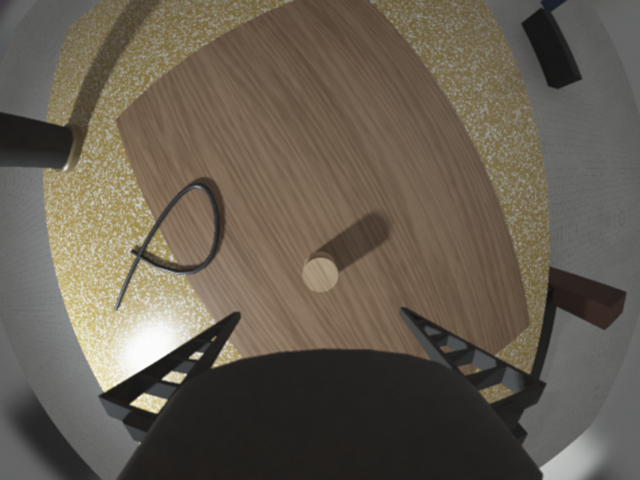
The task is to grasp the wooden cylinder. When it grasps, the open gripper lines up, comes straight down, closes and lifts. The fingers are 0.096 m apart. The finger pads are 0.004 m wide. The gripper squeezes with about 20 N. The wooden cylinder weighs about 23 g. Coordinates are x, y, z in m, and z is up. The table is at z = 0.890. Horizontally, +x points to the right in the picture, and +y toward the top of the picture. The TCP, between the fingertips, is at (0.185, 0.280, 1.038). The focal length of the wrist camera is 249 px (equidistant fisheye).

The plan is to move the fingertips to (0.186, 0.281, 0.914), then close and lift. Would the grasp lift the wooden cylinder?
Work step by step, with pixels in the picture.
Open fingertips: (275, 266) and (364, 264)
Their height above the table: 0.024 m
Way in: clear.
The fingers overlap it by 0.013 m from their tips.
Width at the pads: 0.034 m
Once gripped, the pads press on it about 15° from head-on.
Weight: about 23 g
Center of mass: (320, 270), 0.007 m horizontally from the middle of where it's gripped
The pads can hold that.
Answer: Yes.
